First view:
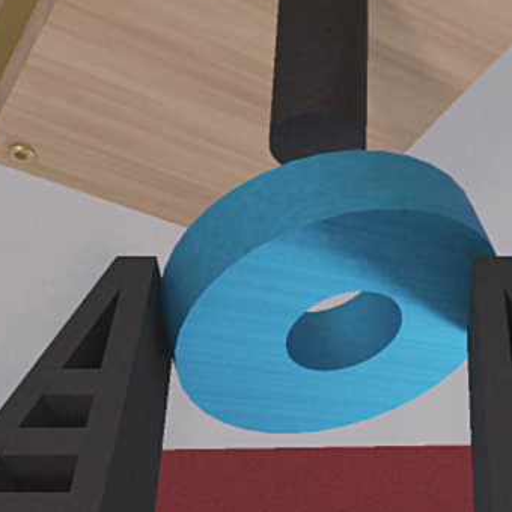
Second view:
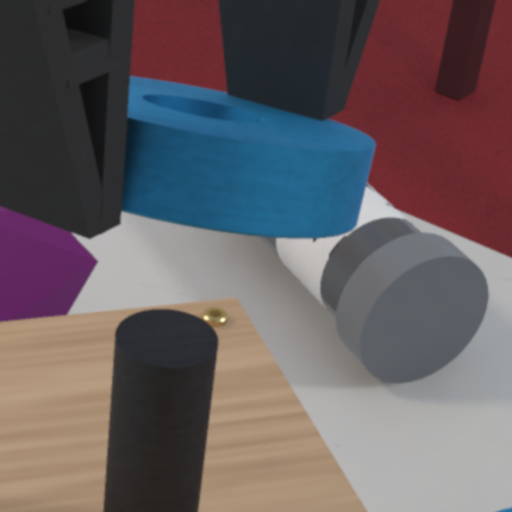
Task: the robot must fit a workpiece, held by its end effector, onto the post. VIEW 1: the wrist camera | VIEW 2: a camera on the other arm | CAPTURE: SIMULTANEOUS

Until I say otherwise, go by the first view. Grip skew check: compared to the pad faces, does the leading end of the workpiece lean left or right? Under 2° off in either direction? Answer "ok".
left
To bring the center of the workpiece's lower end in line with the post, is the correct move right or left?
left
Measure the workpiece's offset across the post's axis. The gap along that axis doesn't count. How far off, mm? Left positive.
-1.1 mm
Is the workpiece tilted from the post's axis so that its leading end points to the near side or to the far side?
far side
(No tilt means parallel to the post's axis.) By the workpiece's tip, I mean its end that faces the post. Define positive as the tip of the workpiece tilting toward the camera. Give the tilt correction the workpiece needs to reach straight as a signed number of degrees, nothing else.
8.0
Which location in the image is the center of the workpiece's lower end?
(322, 273)
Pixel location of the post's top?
(317, 146)
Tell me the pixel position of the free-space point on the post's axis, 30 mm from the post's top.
(308, 369)
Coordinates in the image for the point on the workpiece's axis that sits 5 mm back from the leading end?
(335, 306)
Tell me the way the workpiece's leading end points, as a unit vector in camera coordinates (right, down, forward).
[-0.30, -0.75, 0.58]
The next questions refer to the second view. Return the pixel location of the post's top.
(166, 337)
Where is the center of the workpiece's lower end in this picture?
(187, 191)
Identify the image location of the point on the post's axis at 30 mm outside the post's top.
(190, 86)
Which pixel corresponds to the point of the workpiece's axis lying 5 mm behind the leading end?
(196, 143)
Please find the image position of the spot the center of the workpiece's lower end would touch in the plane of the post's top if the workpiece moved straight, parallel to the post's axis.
(173, 333)
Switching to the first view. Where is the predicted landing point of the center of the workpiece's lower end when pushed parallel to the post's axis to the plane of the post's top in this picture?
(327, 146)
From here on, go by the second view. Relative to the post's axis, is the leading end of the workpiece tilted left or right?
left
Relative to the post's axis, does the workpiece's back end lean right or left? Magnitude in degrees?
right, 5.4°
